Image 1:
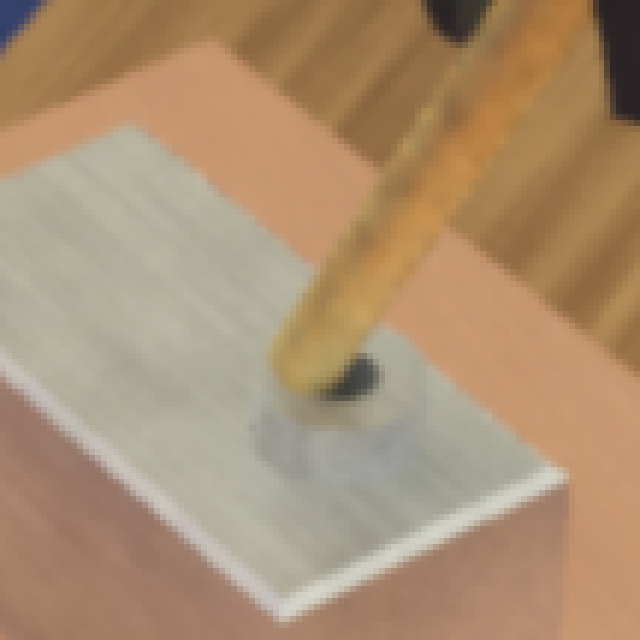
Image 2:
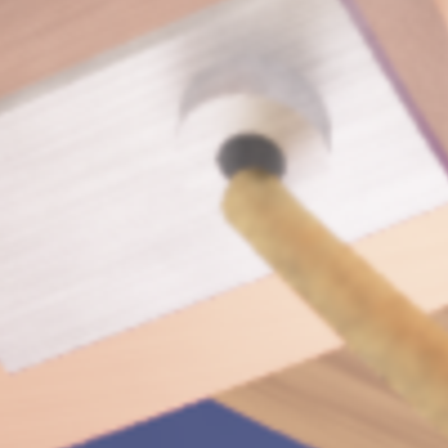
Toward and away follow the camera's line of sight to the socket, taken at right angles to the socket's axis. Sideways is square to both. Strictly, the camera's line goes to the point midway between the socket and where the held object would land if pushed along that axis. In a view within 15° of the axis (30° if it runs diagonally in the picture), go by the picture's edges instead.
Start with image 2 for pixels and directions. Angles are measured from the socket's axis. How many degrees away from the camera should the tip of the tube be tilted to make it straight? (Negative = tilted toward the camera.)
-13.4°
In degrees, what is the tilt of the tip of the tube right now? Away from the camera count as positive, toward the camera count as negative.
+13.4°
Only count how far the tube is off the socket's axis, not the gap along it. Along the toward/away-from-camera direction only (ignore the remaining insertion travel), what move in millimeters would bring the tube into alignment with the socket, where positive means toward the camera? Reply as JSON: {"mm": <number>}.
{"mm": 3}
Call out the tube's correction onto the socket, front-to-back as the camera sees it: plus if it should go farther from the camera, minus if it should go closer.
-3 mm
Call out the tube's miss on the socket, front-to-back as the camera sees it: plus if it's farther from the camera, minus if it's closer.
+3 mm
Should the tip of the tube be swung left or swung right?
It should be swung right.
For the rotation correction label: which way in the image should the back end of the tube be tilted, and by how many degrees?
Left, 29.5°
